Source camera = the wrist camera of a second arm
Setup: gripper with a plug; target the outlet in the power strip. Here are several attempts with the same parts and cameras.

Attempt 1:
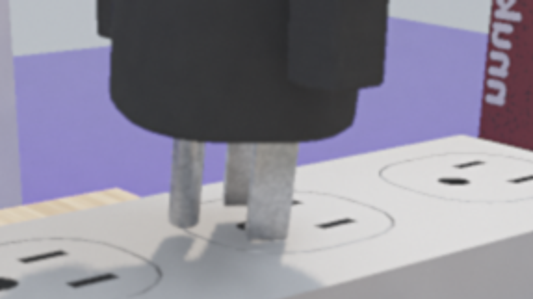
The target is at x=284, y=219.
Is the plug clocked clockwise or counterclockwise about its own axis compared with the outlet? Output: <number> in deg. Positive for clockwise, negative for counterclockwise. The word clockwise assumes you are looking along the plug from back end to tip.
+22.7
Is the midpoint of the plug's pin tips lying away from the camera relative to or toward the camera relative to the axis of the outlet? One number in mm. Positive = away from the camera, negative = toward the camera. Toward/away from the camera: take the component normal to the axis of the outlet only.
-6.9

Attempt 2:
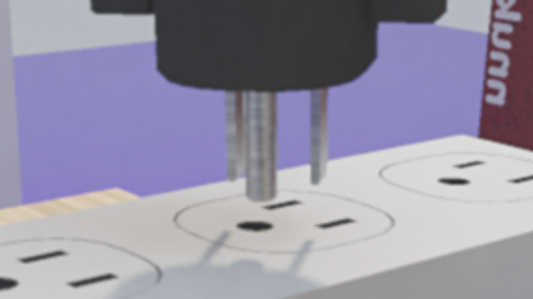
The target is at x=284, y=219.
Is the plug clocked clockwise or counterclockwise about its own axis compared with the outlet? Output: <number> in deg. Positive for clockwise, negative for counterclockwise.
-37.4
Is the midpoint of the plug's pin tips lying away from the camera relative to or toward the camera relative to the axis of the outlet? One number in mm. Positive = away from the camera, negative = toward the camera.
-7.2

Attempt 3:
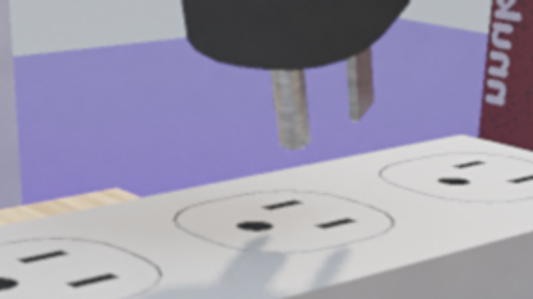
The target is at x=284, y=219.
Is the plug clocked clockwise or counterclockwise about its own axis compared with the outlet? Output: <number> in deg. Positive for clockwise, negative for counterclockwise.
-23.8
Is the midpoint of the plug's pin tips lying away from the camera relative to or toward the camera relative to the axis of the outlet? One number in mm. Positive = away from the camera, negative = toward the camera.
+3.6

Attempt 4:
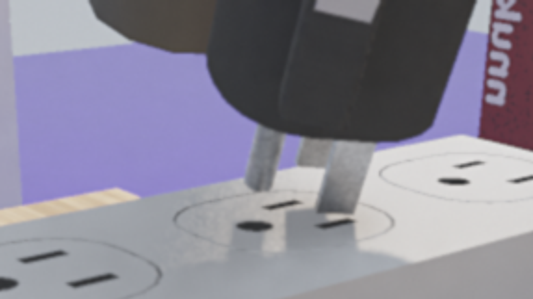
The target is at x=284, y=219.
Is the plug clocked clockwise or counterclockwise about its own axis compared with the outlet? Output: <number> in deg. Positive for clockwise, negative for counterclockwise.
+24.7
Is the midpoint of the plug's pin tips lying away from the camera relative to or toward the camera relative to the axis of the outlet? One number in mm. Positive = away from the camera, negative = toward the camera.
+5.7

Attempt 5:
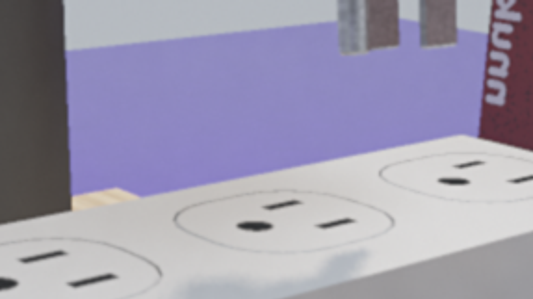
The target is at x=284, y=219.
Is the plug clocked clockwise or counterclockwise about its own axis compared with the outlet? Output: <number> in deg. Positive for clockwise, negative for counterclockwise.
+3.3
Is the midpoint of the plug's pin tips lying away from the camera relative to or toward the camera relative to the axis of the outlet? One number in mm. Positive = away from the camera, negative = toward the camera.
+7.4

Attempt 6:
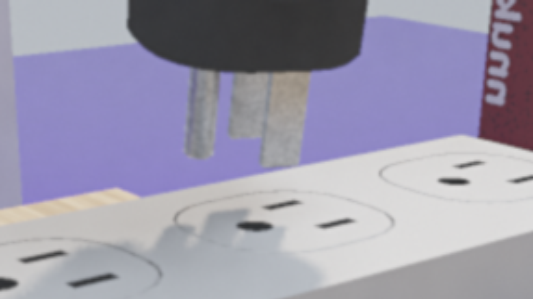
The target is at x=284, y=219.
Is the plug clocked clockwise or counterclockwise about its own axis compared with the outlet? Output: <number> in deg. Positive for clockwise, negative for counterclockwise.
+15.6
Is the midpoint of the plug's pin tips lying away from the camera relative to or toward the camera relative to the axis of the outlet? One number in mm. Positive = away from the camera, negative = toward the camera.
+8.2

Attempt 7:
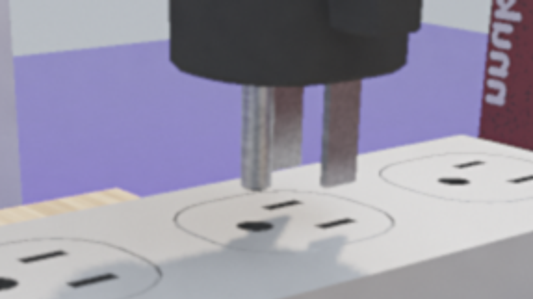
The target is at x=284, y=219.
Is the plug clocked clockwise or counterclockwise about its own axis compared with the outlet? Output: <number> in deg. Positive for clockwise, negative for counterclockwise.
0.0
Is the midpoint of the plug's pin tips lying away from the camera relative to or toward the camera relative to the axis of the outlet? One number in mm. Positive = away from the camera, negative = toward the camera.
0.0

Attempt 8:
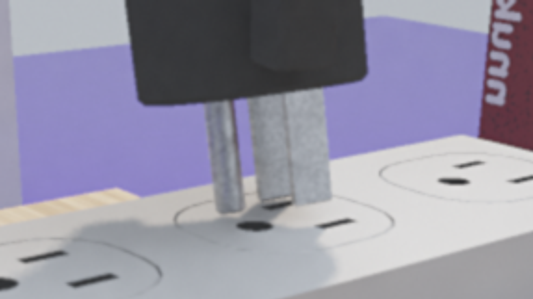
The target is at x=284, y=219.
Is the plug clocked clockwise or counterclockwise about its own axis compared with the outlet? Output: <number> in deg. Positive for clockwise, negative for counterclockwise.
+14.7
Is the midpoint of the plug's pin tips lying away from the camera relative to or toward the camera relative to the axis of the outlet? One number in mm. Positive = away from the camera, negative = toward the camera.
+2.8
